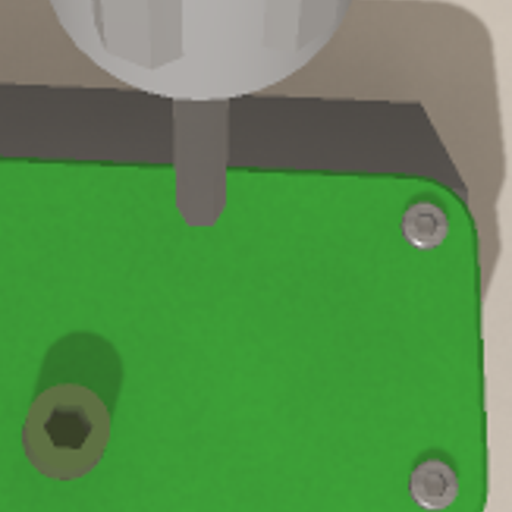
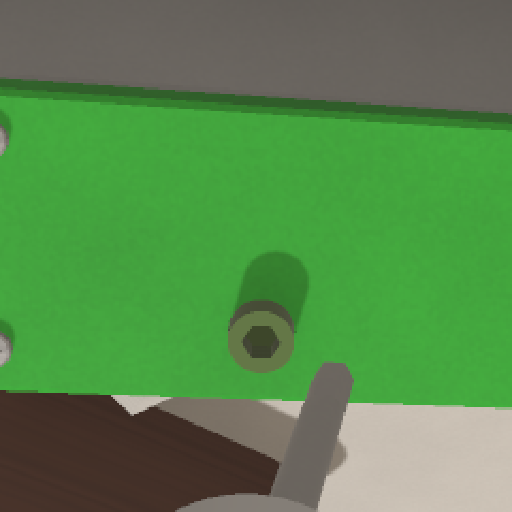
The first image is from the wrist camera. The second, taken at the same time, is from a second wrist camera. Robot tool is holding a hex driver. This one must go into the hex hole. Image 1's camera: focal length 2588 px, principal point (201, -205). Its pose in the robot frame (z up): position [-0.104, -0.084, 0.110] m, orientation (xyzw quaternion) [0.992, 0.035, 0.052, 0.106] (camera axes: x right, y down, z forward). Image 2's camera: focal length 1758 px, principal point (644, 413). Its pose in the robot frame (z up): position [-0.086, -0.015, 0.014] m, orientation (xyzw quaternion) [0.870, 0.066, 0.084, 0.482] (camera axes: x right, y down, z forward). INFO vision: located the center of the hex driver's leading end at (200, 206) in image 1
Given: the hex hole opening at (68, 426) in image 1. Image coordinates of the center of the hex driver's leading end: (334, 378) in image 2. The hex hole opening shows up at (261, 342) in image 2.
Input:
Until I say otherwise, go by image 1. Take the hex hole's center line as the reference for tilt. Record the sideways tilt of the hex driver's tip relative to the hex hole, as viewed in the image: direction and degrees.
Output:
Right, 7°
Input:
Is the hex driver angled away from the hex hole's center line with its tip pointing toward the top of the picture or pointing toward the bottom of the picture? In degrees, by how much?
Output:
0°
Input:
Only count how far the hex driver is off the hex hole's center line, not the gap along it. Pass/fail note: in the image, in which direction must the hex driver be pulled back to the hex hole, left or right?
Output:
Left
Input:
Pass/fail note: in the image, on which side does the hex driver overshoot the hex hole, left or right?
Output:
Right
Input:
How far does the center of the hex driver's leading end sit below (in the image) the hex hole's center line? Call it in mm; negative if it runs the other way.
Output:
-9
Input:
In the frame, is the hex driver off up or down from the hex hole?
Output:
up
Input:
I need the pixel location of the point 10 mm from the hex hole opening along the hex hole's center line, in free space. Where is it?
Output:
(77, 401)
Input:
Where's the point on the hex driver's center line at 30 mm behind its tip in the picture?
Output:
(200, 74)
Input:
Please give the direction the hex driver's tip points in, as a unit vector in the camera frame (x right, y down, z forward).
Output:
[0.00, 0.44, 0.90]
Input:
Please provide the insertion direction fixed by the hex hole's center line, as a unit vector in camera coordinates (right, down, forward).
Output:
[-0.13, 0.43, 0.89]
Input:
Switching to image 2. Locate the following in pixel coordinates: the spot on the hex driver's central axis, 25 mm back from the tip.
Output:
(301, 476)
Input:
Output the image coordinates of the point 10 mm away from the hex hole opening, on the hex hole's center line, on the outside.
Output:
(259, 370)
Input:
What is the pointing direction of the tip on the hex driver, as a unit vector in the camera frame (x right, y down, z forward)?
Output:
[-0.06, -0.34, 0.94]
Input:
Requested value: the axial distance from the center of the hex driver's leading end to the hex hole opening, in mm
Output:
38 mm
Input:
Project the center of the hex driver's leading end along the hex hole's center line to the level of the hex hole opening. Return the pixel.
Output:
(326, 269)
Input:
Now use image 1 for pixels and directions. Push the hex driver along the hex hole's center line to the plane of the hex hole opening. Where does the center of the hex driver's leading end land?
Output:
(148, 327)
